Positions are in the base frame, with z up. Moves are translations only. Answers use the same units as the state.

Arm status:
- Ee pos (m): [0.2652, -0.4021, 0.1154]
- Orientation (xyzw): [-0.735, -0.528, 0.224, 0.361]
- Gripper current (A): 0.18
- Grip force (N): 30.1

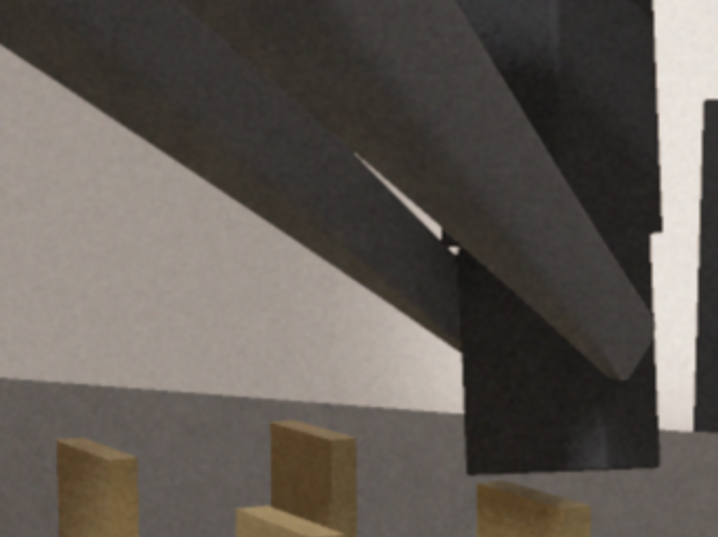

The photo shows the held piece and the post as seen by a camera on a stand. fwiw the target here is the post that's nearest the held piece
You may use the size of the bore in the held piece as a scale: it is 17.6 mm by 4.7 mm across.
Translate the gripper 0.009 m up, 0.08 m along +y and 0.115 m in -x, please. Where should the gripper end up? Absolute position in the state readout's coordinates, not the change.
[0.1502, -0.3221, 0.1244]
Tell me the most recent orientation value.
[-0.735, -0.528, 0.224, 0.361]
